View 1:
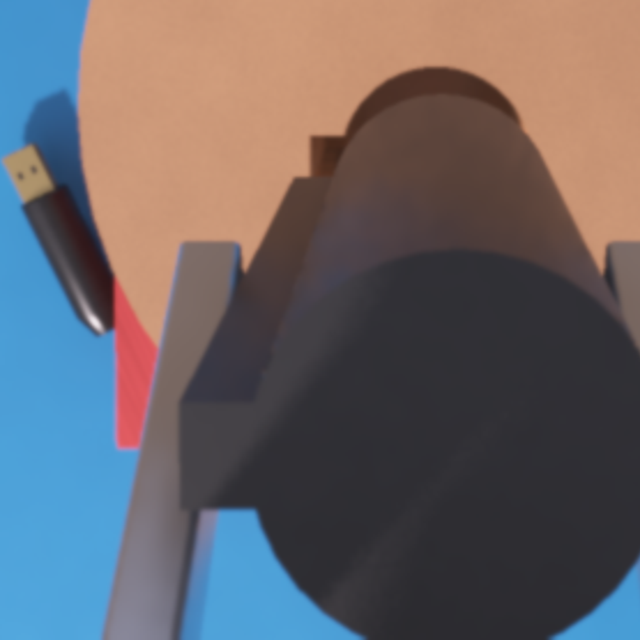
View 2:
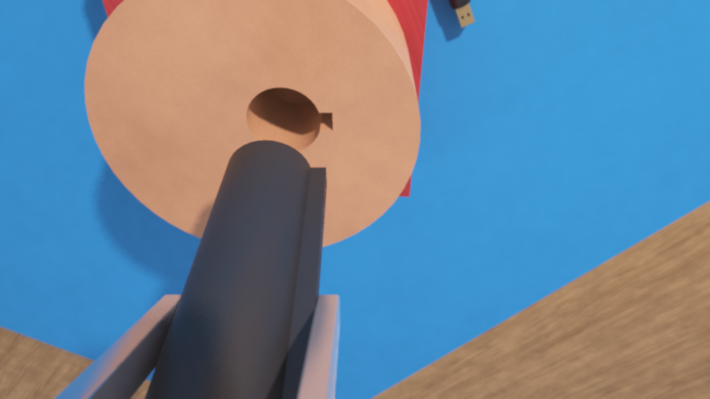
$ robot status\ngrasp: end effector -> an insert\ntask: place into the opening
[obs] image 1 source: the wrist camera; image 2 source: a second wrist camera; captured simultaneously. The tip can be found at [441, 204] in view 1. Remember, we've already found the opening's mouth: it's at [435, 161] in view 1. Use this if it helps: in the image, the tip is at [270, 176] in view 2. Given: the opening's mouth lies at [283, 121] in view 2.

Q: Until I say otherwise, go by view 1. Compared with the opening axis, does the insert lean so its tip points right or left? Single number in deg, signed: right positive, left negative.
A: 1
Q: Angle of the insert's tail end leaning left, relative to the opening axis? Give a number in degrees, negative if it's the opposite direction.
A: 1
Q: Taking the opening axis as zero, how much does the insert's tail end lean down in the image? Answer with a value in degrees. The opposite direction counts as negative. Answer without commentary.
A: 0
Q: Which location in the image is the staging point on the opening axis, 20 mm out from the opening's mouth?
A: [438, 180]
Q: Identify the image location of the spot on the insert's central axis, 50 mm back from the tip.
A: [447, 287]
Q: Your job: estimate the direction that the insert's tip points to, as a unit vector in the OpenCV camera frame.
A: [0.00, -0.07, 1.00]
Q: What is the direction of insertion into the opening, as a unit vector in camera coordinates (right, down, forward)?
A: [-0.01, -0.06, 1.00]
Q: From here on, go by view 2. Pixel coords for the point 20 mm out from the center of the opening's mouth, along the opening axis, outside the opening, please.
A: [277, 145]
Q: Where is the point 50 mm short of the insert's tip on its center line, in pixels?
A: [247, 274]
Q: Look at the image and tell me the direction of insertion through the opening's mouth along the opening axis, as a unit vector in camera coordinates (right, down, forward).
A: [0.01, -0.64, 0.77]
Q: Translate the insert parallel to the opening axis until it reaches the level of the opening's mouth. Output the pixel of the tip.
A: [283, 121]
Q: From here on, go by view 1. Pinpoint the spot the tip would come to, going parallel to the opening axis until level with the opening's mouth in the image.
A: [436, 161]
